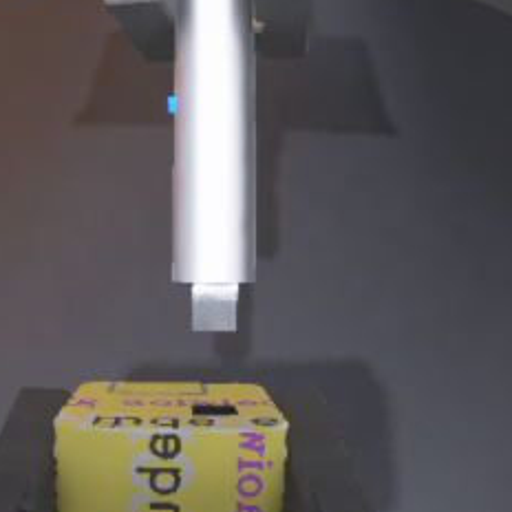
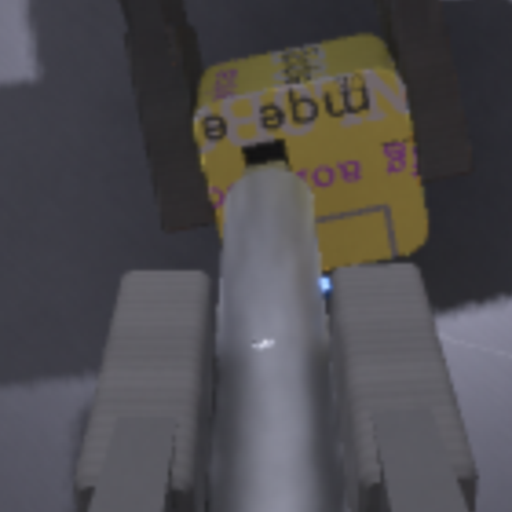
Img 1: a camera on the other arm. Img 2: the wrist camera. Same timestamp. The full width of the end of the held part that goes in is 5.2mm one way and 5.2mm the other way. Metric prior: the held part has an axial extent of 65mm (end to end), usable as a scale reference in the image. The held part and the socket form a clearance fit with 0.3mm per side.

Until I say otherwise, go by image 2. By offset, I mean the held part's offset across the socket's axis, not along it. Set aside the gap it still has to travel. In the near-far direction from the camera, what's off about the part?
It's too near the camera.

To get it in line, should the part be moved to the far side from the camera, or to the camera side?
To the far side from the camera, 1.9 mm.

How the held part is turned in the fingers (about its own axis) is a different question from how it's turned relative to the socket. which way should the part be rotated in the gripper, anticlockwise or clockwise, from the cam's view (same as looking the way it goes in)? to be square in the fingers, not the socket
clockwise
